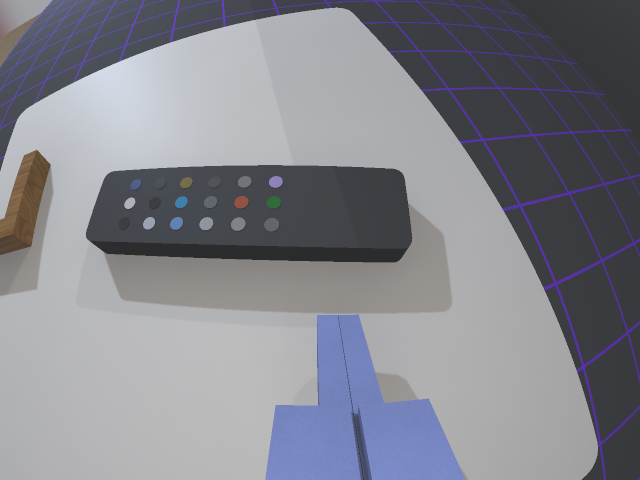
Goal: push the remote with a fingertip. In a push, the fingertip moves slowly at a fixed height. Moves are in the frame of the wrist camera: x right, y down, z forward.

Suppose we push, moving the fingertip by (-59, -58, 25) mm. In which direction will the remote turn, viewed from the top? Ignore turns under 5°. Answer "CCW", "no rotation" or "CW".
no rotation

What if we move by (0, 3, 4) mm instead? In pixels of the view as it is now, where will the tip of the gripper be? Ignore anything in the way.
(336, 339)
